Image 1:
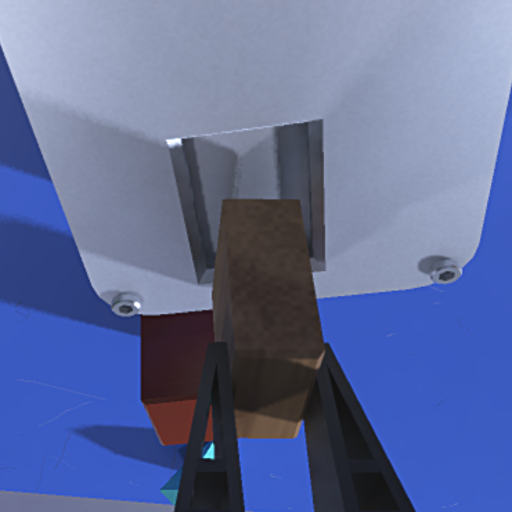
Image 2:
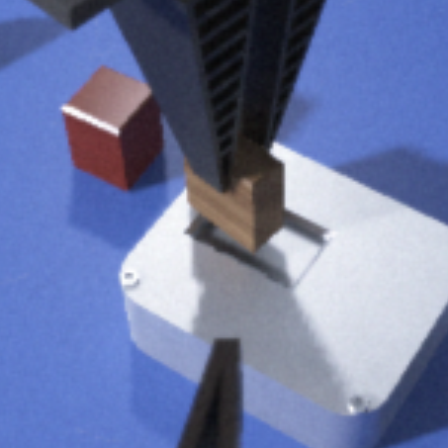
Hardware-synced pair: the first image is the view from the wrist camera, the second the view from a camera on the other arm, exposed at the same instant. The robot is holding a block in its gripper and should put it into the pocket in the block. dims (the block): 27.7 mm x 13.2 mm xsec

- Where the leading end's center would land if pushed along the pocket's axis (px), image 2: [235, 217]
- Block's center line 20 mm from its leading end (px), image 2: [233, 175]
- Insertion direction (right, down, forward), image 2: [0.00, 0.63, 0.78]
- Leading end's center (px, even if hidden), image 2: [235, 217]
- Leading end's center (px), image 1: [252, 246]
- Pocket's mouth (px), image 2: [259, 233]
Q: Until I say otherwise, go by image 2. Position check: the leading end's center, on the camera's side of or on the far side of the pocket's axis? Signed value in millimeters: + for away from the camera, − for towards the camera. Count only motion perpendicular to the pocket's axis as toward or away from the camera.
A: +6.0
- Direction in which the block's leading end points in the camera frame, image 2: [0.00, 0.64, 0.77]
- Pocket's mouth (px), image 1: [253, 211]
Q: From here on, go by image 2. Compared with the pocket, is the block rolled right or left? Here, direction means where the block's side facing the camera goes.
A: Left
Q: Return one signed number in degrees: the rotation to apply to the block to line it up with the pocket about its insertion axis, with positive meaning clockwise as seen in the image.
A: -10
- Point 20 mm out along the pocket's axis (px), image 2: [259, 192]
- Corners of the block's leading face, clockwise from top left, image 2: [192, 205], [217, 184], [279, 229], [253, 251]
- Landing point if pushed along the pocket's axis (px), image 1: [251, 245]
